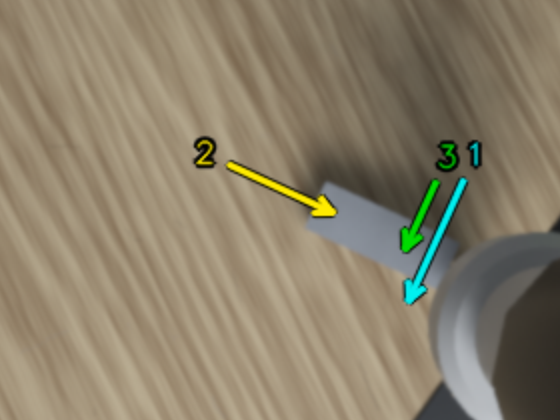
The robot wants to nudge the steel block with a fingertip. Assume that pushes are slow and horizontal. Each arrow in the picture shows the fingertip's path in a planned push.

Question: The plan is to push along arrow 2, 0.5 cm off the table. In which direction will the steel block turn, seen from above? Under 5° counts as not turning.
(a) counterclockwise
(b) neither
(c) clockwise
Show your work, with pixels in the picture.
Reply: The push goes from [229, 165] to [332, 212].
In the picture, it goes mostly right.
The center of mass is at [381, 235].
The push's line passes through the center of mass.
Pushing right, through the center of mass, slides it with almost no turn.
Answer: b
